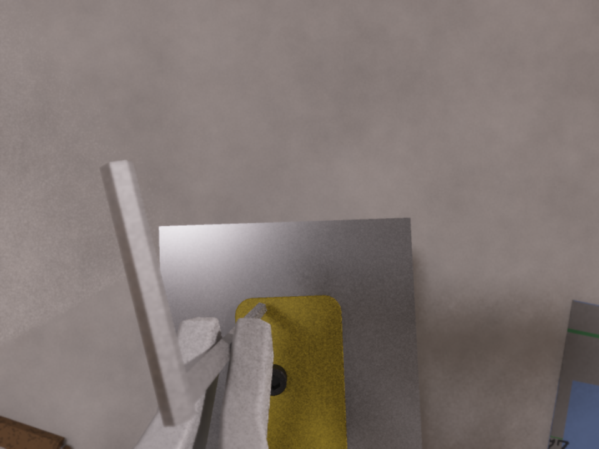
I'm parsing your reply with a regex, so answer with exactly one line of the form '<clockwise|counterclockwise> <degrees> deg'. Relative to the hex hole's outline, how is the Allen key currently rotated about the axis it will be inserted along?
counterclockwise 13.0 deg

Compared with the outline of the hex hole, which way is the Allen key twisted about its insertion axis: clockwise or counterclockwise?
It's twisted counterclockwise.

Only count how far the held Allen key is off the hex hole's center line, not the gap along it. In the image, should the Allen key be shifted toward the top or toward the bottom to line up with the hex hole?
Toward the bottom

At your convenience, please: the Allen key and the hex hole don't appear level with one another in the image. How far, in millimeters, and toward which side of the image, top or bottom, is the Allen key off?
Toward the top, 21 mm

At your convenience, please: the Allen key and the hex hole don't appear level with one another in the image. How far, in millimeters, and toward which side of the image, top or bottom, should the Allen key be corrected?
Toward the bottom, 21 mm

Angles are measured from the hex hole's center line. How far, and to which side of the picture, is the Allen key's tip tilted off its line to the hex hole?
2.7° to the right

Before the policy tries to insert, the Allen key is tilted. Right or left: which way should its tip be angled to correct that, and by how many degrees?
Left, 2.7 degrees

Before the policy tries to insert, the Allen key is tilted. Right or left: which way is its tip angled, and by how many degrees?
Right, 2.7 degrees

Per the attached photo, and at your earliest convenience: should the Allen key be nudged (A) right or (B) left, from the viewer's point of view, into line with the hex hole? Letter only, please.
A

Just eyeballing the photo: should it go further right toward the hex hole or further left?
It should go further right.

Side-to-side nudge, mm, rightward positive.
4 mm
